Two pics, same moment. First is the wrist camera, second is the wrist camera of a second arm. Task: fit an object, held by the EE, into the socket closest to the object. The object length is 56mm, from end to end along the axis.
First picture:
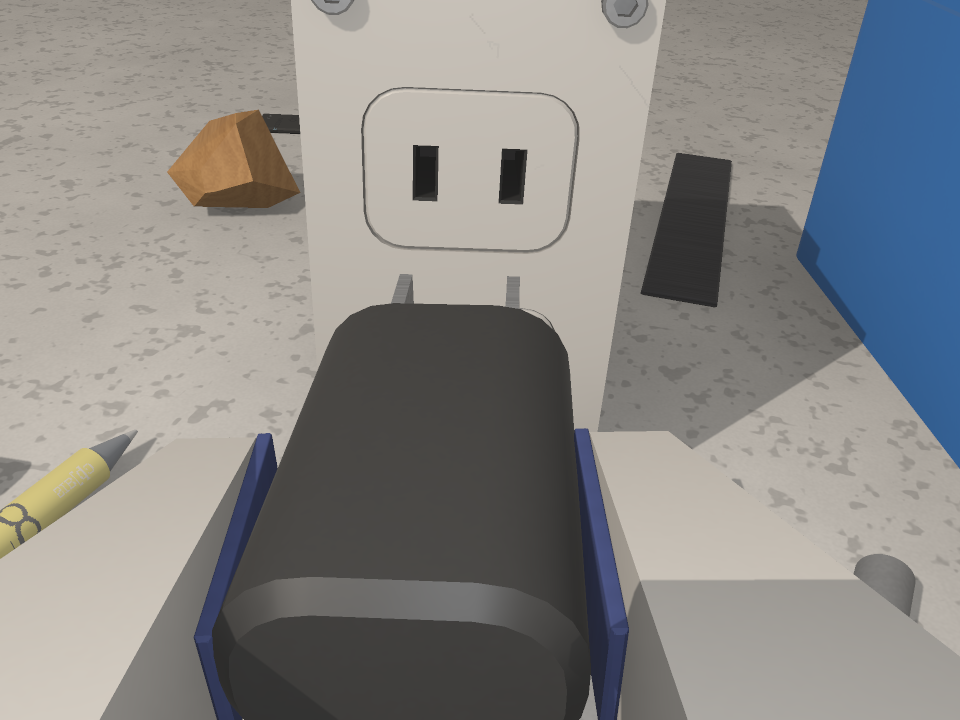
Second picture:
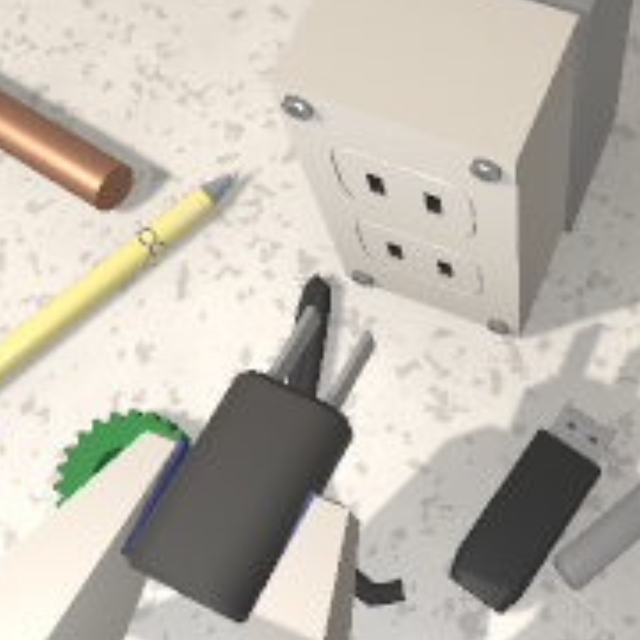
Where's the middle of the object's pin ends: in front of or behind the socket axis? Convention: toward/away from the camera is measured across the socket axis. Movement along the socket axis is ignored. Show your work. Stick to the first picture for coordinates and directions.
The first picture: tip at (460, 297), socket at (469, 175)
The second picture: tip at (343, 324), socket at (404, 194)
Let g be the gap along the axis, d the offset away from the first picture's camera, and s the offset to the right in the first picture
s ≈ -1.3 mm
In the first picture it looks 14.3 mm out along the axis: 0.38 g + 0.93 d + 0.01 s = 14.3
In the second picture it looks 28.2 mm out along the axis: 0.93 g + 0.35 d - 0.12 s = 28.2
Solving: g = 28.8 mm, d = 3.6 mm
Answer: behind
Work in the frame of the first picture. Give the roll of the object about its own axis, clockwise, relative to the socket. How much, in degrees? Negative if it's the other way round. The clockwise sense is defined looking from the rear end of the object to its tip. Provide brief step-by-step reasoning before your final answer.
Across its tip, its midline runs from (401, 296) to (519, 298)
Matched to the socket, that would run from (401, 293) to (519, 301)
So it's rolled about 3° anticlockwise
Answer: -3
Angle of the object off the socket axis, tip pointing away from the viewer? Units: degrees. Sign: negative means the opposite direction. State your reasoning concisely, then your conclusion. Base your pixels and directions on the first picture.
Tip at (460, 297)
50 mm back along its center line: (409, 619)
If it were straight, that would be at (460, 646)
The difference has a component of 24.6 px toward the viewer
At about 9.11 px/mm, that's 24.6 / 9.11 = 2.7 mm
Its rear end leans asin(2.7 / 50) = 3° that way, so its tip points away from the viewer
Answer: +3
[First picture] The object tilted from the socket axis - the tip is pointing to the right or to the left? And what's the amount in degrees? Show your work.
Tip at (460, 297)
50 mm back along its center line: (409, 619)
If it were straight, that would be at (460, 646)
The difference has a component of 49.9 px to the left
At about 14.04 px/mm, that's 49.9 / 14.04 = 3.6 mm
Its rear end leans asin(3.6 / 50) = 4° that way, so its tip points to the right
Answer: right, 4°
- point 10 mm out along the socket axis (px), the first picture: (469, 203)
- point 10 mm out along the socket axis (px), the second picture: (384, 236)
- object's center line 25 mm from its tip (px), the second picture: (277, 436)
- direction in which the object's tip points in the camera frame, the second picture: [0.42, -0.80, 0.43]
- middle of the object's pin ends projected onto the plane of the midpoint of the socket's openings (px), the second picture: (401, 201)
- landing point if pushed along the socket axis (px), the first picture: (460, 199)
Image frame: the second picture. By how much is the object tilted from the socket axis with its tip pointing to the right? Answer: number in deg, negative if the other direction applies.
+5
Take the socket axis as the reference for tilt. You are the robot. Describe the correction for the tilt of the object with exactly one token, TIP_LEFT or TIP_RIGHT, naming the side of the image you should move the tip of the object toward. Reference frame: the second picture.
TIP_LEFT
